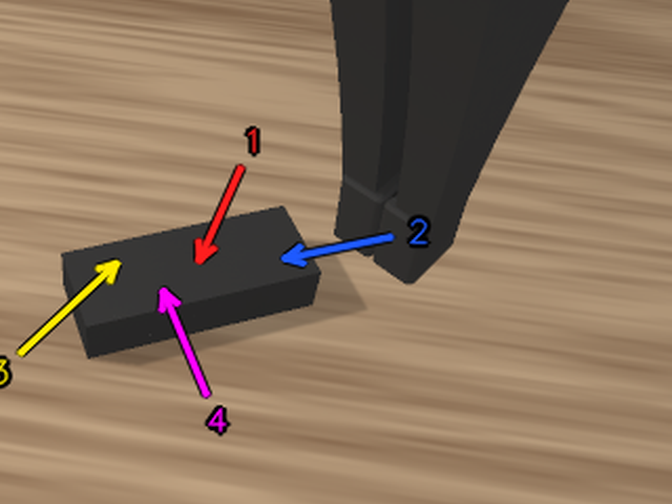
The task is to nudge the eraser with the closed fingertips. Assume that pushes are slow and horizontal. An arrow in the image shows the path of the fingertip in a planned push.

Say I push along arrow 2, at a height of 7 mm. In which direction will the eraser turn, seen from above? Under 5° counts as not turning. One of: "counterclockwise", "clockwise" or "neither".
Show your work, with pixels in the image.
The push goes from (390, 237) to (285, 258).
In the image, it goes mostly left.
The center of mass is at (189, 279).
The push's line passes through the center of mass.
Pushing left, through the center of mass, slides it with almost no turn.
Answer: neither
